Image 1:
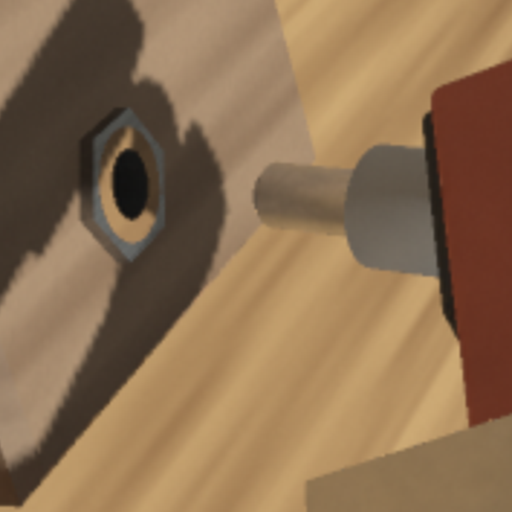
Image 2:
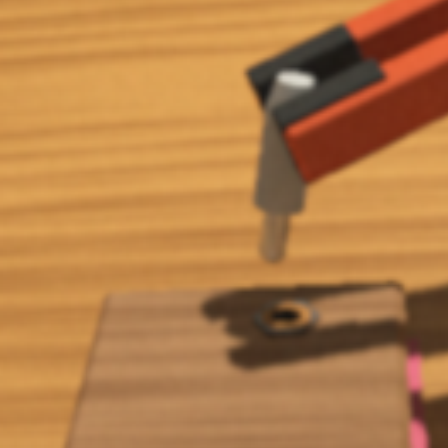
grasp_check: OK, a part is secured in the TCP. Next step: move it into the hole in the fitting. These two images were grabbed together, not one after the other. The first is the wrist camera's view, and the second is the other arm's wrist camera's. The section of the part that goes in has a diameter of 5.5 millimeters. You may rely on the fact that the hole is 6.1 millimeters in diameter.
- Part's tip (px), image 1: (266, 193)
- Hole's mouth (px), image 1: (129, 184)
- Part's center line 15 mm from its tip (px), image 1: (421, 211)
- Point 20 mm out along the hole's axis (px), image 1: (343, 170)
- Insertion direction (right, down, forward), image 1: [-0.89, 0.06, 0.46]
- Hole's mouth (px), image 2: (286, 316)
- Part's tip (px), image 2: (271, 258)
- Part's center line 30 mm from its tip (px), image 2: (291, 111)
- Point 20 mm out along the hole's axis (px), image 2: (279, 223)
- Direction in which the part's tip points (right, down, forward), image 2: [-0.13, 0.87, 0.48]
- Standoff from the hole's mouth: 11.3 mm
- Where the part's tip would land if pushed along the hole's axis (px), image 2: (275, 309)
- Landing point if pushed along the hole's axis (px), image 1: (149, 201)
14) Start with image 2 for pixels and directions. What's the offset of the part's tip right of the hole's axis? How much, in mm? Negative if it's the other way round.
-2.0
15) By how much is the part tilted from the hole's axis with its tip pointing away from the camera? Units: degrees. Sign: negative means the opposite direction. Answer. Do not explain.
-3
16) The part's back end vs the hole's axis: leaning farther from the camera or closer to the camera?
Farther
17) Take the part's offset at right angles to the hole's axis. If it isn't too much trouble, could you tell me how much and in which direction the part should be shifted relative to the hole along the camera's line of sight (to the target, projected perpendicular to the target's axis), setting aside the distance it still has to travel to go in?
2.8 mm toward the camera
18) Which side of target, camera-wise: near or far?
Far.
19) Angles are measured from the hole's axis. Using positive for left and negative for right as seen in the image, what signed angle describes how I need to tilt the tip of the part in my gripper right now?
-11°
